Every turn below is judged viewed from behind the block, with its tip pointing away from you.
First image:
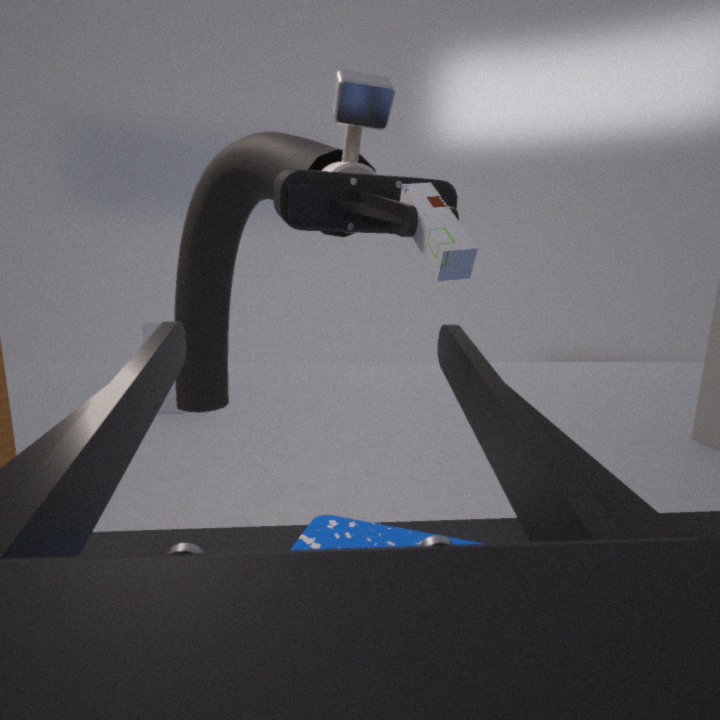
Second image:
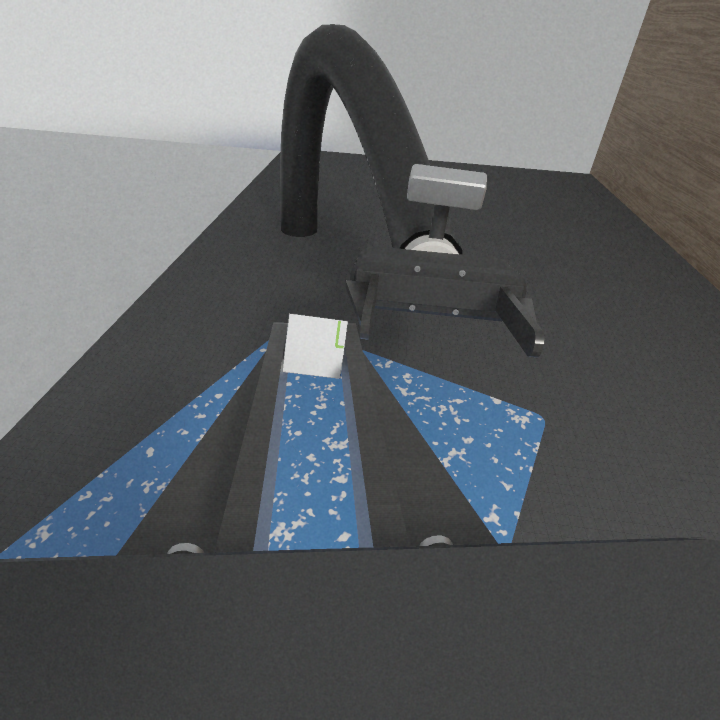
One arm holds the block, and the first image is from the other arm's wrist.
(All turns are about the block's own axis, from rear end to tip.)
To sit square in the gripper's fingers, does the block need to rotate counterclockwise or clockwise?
Counterclockwise
